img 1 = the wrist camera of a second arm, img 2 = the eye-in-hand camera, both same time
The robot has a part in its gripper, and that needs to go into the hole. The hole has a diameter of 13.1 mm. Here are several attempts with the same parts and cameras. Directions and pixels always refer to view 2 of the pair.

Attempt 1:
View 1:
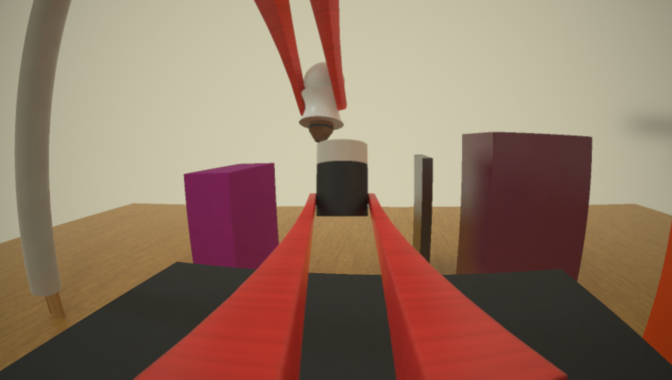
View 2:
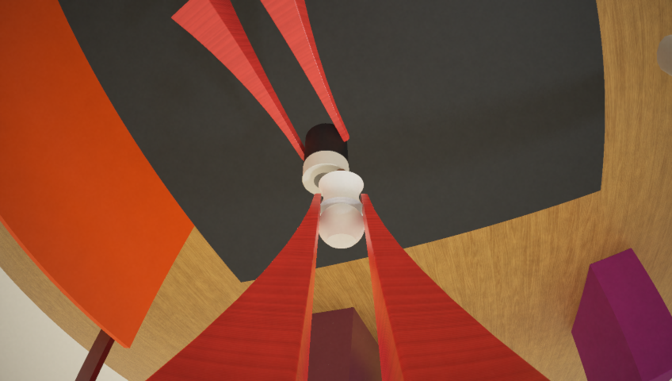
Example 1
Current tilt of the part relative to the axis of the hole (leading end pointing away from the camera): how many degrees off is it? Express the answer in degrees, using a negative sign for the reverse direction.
-4
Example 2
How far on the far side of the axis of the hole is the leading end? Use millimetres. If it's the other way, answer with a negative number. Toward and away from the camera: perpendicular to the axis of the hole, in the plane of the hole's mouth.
-8
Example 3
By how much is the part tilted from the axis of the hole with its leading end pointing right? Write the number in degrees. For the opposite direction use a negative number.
+1
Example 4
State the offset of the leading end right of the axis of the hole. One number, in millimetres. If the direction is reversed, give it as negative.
+8
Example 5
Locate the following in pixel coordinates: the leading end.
x=341, y=171

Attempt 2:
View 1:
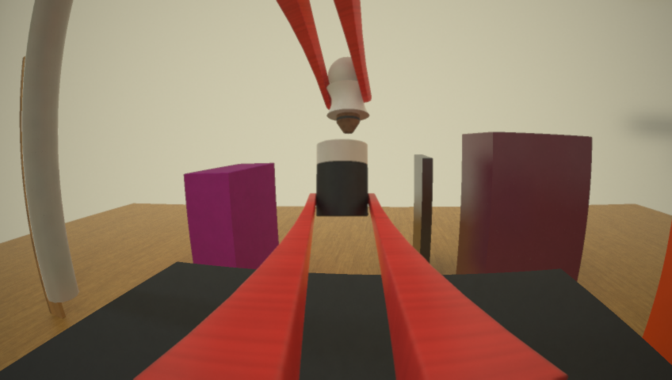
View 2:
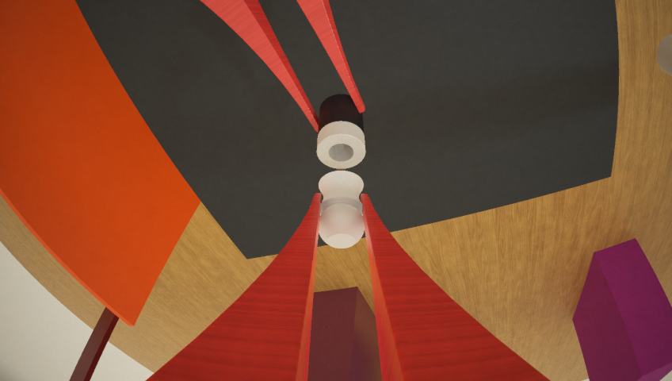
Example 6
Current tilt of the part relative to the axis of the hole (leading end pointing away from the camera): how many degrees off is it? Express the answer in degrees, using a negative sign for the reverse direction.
0
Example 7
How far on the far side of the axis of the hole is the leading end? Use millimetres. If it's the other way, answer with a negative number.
+6
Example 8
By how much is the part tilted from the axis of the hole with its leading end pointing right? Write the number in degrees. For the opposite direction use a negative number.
0
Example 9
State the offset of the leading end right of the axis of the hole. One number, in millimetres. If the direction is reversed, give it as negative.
0
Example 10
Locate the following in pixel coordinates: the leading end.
x=341, y=171
